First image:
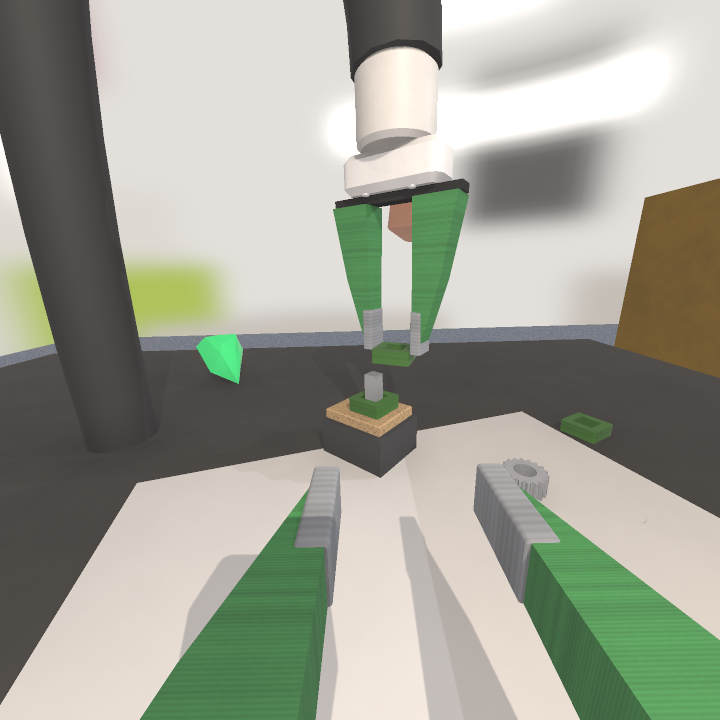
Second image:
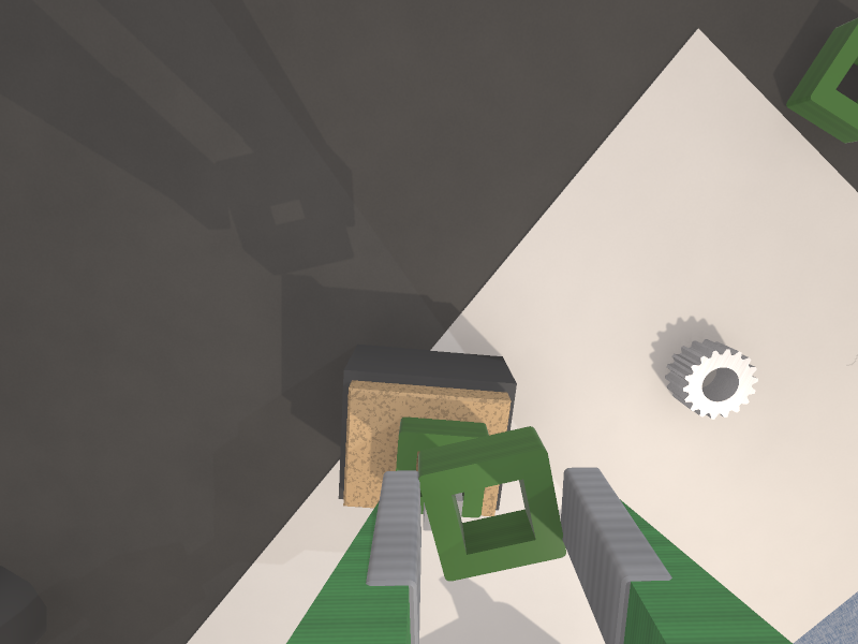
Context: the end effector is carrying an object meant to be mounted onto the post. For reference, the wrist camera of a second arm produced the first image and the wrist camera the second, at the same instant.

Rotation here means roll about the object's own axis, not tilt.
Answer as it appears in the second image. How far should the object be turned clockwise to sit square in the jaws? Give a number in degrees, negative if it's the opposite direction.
12.3

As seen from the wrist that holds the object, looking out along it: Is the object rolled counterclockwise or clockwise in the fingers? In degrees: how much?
12.3° counterclockwise

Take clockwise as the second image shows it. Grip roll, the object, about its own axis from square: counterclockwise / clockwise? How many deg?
12.3° counterclockwise

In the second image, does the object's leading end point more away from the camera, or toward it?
away
